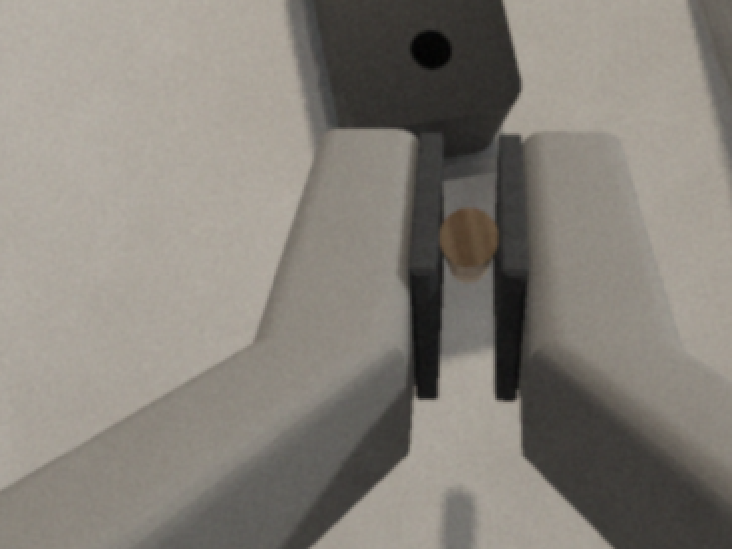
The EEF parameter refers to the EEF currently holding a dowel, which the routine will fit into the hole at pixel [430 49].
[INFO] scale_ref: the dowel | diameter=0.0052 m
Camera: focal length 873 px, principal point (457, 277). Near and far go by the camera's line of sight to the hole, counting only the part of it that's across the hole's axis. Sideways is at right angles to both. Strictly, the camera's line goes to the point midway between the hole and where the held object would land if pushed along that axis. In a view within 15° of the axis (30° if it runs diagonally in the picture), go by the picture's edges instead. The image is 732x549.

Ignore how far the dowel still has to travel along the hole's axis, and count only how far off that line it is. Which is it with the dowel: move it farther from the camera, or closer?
Move it farther from the camera, 25 mm.
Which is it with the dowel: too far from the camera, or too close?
Too close to the camera, 25 mm.
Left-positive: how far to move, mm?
16 mm
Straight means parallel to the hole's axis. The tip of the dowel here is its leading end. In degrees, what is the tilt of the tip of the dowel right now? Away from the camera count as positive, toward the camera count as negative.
+9°
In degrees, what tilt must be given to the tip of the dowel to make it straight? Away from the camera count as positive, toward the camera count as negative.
-9°
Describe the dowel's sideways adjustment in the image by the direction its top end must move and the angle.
Right, 6°
